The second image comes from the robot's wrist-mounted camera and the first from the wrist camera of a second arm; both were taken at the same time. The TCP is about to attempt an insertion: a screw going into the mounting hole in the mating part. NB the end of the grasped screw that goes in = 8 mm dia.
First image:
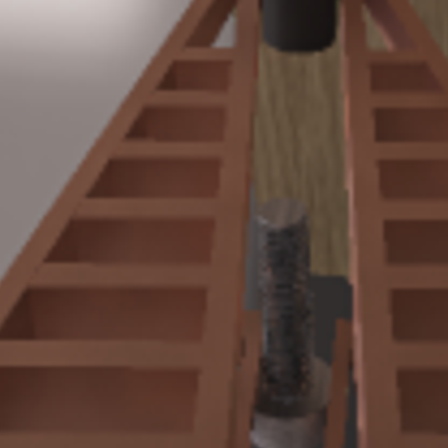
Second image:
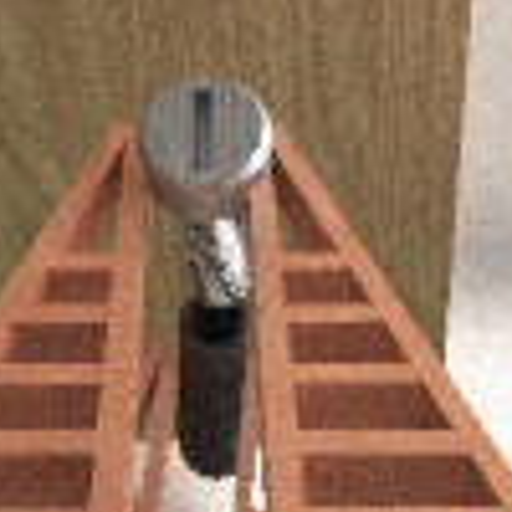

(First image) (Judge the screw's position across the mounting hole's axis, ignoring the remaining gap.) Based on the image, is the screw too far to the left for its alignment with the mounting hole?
Yes
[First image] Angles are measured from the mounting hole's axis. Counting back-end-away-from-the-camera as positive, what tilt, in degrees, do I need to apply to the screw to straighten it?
4 degrees
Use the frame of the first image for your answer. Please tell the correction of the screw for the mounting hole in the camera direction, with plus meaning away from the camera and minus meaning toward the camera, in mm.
+7.0 mm
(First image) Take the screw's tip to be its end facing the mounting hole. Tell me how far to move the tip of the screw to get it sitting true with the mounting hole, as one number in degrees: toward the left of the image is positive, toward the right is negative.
-2°
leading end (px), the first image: [282, 210]
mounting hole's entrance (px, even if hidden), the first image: [299, 35]
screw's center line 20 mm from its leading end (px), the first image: [286, 320]
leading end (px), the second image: [221, 280]
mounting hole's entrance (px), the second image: [213, 320]
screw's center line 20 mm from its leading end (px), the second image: [213, 212]
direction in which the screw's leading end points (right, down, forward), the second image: [0.06, 0.53, 0.85]
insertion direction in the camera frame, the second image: [0.02, 0.58, 0.81]
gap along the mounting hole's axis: 26.4 mm
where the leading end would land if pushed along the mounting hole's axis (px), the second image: [222, 363]
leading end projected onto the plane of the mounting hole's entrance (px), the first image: [284, 59]
